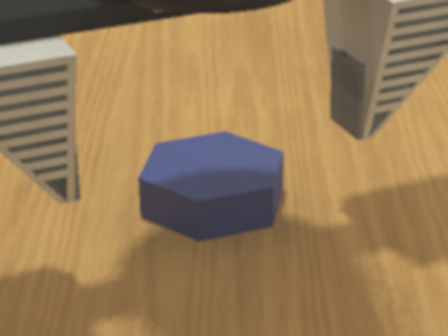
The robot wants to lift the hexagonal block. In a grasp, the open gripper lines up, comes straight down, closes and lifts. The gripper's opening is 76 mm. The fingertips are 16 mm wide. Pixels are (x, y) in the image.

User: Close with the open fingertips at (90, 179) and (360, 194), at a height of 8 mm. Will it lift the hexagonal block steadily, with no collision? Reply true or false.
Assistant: true
